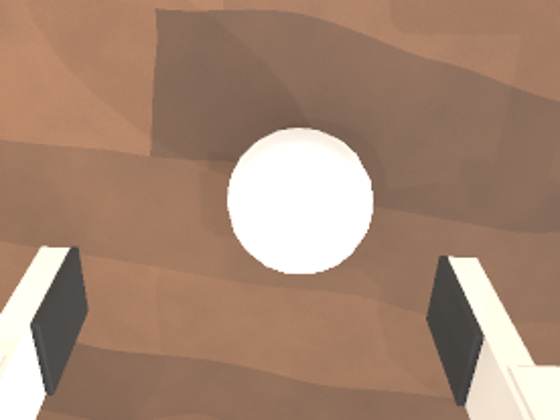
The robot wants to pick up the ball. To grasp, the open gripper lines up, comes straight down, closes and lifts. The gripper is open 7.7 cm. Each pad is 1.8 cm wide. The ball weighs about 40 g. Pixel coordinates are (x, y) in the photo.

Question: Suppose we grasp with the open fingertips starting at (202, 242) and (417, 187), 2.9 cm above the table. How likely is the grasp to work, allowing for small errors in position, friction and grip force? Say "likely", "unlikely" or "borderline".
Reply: likely
